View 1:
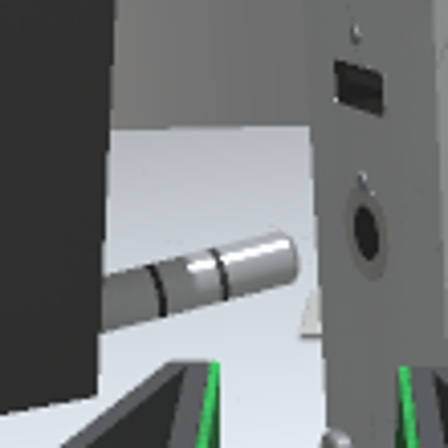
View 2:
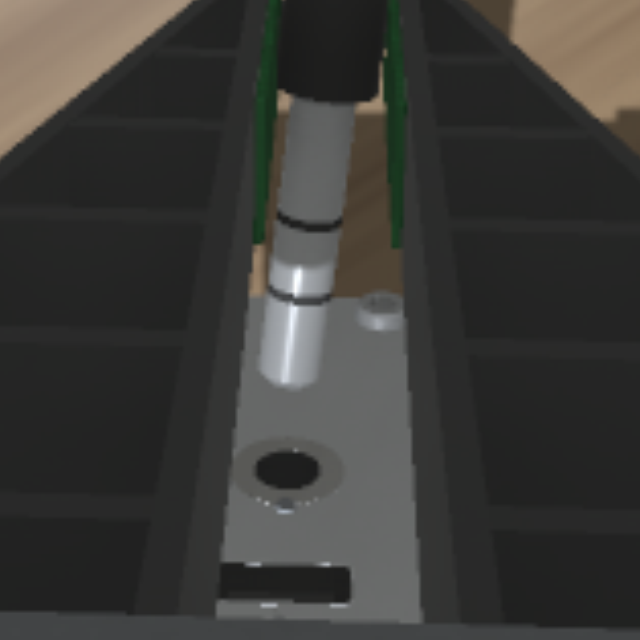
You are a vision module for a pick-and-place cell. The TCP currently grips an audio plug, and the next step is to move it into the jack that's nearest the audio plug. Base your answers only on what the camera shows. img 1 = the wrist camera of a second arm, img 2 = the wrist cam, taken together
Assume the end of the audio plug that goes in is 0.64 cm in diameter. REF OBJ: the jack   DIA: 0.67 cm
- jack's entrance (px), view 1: (366, 232)
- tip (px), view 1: (293, 255)
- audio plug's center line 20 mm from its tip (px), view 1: (129, 297)
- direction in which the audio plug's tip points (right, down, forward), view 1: [0.93, -0.24, 0.26]
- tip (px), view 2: (289, 378)
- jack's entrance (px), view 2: (287, 470)
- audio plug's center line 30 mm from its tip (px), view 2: (325, 87)
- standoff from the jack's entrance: 9.6 mm
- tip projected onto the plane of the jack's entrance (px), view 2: (287, 463)
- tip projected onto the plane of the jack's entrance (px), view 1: (366, 242)

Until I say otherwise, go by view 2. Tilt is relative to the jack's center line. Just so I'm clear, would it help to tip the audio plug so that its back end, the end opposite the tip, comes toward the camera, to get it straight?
Yes

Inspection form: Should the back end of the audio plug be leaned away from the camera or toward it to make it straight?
The back end should be leaned 6° toward the camera.

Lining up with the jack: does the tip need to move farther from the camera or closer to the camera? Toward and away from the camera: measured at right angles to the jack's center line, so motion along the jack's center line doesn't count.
closer

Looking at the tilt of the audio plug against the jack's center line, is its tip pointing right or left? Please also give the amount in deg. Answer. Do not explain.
left, 6°
